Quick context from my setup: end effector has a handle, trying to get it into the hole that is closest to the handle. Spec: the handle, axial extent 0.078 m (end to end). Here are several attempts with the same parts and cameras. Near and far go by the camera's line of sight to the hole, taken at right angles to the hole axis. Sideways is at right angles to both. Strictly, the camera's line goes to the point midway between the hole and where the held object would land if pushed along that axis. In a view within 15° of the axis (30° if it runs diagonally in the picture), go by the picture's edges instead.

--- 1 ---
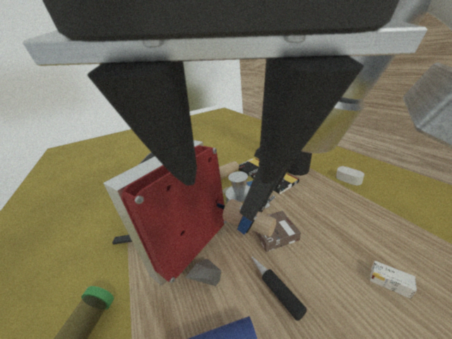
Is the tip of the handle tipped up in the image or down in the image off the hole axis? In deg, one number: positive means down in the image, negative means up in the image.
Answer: 0
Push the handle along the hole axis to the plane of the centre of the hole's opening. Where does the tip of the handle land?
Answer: (217, 204)
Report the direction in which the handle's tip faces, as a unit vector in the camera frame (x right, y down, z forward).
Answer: [-0.82, -0.23, 0.52]

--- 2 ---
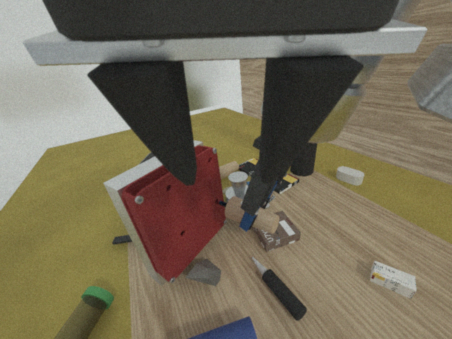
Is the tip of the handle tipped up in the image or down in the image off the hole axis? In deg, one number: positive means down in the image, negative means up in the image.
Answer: 0
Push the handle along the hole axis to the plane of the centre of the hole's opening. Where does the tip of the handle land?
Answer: (217, 201)
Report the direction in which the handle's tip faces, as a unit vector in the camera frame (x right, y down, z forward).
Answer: [-0.81, -0.21, 0.55]

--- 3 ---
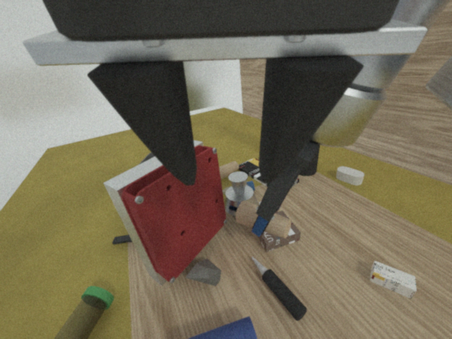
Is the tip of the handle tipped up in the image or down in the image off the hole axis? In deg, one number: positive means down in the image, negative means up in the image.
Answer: 1
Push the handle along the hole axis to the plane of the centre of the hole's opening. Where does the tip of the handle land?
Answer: (219, 203)
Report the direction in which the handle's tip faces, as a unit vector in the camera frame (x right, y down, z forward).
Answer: [-0.81, -0.19, 0.56]

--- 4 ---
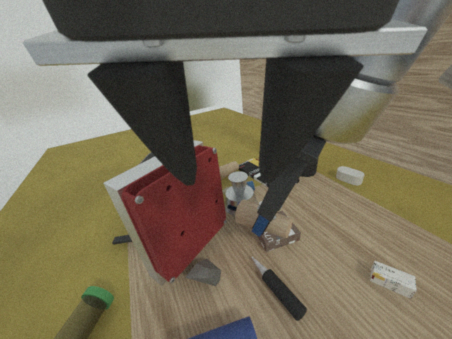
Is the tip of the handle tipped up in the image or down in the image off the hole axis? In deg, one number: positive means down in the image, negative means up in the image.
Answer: 2
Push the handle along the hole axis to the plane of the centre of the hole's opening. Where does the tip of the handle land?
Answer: (216, 201)
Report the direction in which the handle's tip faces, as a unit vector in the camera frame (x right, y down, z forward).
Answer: [-0.83, -0.20, 0.52]

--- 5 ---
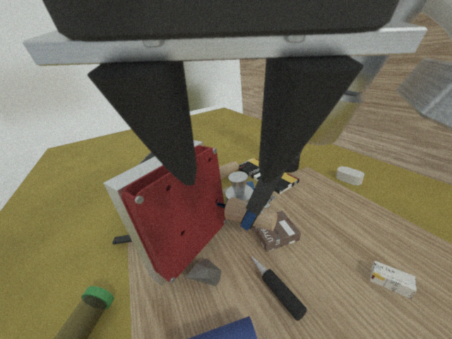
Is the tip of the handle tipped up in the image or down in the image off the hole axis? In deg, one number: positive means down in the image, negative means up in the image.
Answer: 4
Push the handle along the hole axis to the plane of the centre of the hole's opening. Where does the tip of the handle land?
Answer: (217, 203)
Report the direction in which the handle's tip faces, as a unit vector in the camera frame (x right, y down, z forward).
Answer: [-0.87, -0.18, 0.45]

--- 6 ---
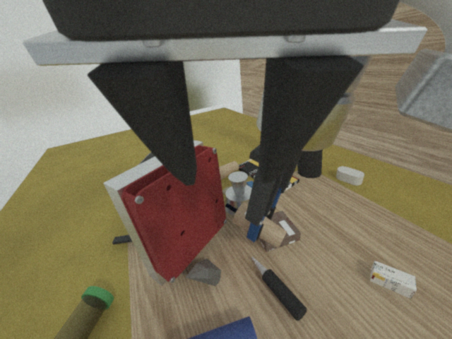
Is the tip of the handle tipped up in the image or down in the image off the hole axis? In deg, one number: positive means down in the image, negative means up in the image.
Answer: -10
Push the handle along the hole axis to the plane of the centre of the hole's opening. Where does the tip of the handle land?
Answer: (216, 200)
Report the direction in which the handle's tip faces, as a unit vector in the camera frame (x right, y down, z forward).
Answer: [-0.82, -0.44, 0.37]

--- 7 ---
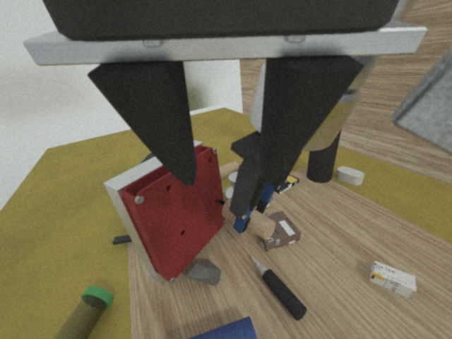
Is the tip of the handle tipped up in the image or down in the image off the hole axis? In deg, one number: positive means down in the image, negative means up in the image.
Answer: -7
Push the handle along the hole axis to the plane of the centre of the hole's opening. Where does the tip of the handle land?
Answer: (217, 200)
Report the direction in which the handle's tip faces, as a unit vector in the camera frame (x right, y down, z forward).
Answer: [-0.71, -0.29, 0.65]

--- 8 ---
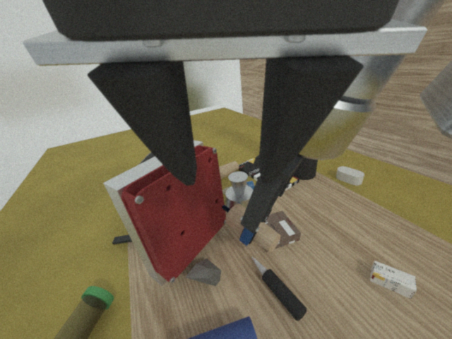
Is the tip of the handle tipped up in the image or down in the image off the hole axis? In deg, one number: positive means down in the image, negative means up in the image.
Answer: -11
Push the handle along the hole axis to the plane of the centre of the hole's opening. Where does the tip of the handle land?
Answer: (215, 203)
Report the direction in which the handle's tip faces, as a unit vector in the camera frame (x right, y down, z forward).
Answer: [-0.71, -0.38, 0.59]
